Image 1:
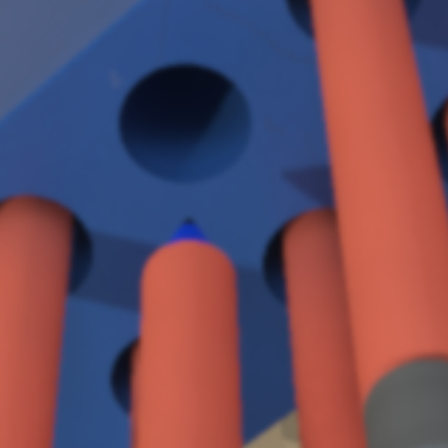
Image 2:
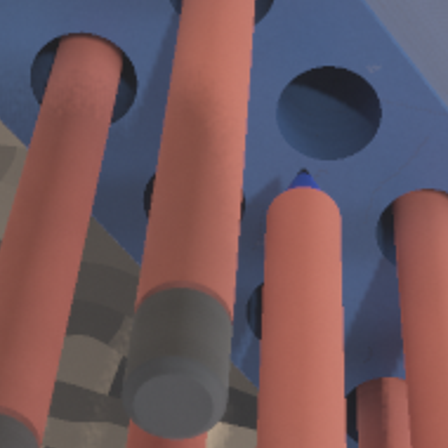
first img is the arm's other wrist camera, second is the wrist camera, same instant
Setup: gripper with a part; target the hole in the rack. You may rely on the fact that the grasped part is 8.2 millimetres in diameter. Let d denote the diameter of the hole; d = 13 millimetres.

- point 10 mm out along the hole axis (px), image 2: (329, 153)
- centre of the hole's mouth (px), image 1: (185, 124)
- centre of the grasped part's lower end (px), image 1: (189, 221)

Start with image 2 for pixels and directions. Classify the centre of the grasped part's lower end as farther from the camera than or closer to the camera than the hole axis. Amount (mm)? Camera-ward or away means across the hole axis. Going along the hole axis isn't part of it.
0.1 mm farther

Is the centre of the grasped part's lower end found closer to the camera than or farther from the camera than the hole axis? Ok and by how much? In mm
0.1 mm farther
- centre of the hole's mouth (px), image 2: (328, 114)

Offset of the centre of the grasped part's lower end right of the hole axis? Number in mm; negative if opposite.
-3.0

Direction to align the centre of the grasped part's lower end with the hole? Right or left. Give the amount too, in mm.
3.0 mm right
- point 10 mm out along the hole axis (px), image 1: (185, 172)
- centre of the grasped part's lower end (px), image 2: (303, 171)
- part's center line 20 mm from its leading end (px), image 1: (189, 336)
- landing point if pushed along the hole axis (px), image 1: (188, 151)
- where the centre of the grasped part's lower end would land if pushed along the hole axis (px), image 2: (304, 114)
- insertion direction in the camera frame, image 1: [-0.01, -0.57, 0.82]
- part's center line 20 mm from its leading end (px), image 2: (303, 264)
